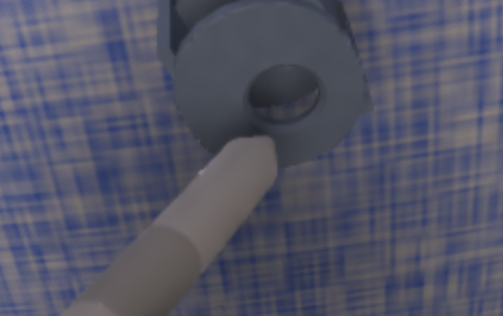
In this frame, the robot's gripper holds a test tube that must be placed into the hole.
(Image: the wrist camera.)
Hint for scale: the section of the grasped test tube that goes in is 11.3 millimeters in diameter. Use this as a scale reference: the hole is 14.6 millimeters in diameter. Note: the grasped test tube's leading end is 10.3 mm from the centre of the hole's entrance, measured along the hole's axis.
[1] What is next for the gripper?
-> Swing the test tube's back end 22.4° to the right and 16.5° further from the camera, pivoting on its tip. Move the test tube 4.5 mm to the right and 2.1 mm nearer to the camera. Then guide it straight in.
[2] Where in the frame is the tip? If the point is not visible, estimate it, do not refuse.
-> (267,143)
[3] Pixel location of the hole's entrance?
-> (284,99)
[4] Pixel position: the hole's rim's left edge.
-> (248,105)
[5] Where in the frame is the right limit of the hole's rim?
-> (320,93)
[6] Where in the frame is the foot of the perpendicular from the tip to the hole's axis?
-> (289,131)
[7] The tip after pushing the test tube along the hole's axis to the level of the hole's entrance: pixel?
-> (263,111)
